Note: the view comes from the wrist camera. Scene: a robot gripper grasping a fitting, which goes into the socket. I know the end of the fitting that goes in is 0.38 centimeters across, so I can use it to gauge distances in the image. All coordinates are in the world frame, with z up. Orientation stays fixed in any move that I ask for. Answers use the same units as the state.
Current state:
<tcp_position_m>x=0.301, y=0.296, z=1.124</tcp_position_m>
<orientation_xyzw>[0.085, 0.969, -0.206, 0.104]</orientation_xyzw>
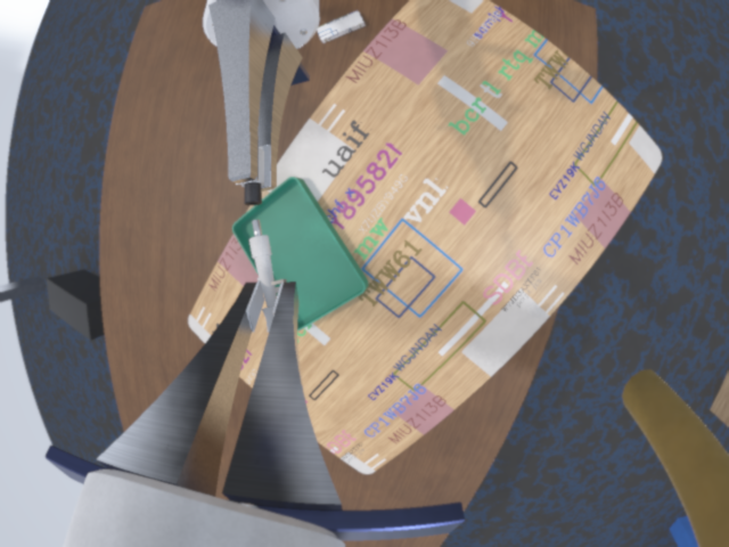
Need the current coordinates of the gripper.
x=0.301, y=0.296, z=1.124
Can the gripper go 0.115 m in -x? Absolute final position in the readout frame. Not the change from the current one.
x=0.186, y=0.296, z=1.124
